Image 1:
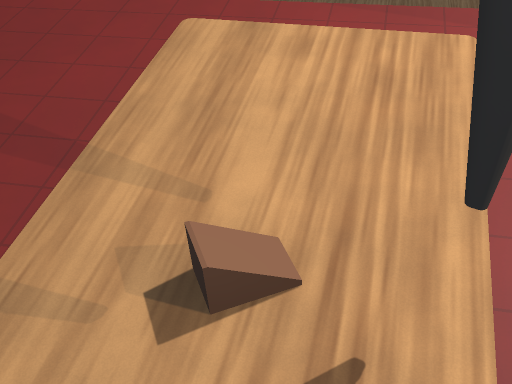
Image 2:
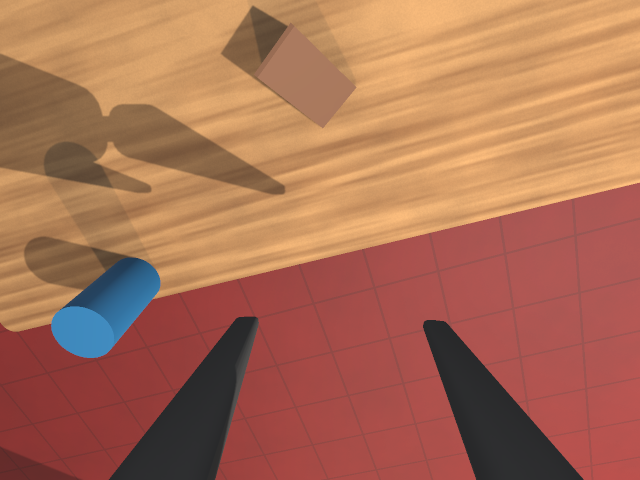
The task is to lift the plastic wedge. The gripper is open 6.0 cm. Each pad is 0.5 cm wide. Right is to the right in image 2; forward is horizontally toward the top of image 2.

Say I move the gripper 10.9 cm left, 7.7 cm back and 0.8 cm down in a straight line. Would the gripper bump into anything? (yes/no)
no
